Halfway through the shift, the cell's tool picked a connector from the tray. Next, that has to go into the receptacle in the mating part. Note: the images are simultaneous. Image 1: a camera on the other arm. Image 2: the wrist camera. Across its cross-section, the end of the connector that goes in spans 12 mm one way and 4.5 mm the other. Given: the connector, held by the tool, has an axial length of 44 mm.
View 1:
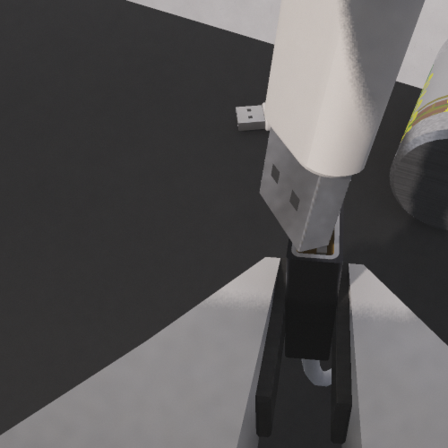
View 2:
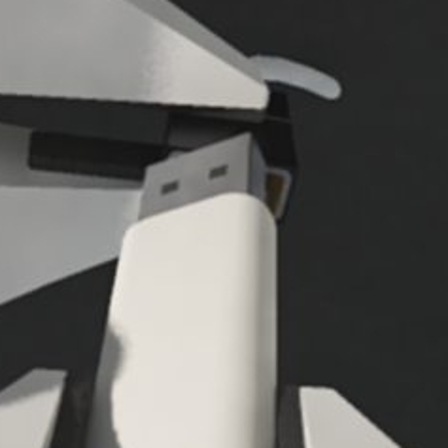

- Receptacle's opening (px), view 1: [317, 223]
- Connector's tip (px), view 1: [292, 218]
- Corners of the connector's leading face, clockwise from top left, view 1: [258, 192], [287, 188], [329, 246], [298, 253]
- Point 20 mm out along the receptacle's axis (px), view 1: [328, 85]
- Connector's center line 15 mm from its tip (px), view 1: [317, 116]
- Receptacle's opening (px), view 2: [225, 186]
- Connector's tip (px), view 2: [205, 165]
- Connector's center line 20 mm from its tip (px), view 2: [193, 289]
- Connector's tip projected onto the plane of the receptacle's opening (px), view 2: [206, 154]
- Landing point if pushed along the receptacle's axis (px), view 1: [291, 235]
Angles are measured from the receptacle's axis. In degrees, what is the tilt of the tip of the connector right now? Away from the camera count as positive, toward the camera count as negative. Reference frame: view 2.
-9°
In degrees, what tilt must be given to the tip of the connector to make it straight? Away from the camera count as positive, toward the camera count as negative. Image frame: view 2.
+9°
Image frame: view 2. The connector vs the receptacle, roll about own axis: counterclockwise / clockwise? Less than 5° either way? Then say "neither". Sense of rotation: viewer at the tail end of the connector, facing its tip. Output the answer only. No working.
Counterclockwise
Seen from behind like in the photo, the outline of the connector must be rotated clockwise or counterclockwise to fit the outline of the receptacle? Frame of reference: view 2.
clockwise
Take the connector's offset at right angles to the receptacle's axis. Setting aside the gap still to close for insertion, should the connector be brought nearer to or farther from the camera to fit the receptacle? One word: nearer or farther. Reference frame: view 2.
farther
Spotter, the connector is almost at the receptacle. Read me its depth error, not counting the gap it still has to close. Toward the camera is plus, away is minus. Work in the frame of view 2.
+3.8 mm
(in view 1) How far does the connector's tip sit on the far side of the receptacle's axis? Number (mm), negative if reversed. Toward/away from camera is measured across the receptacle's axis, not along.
-2.7
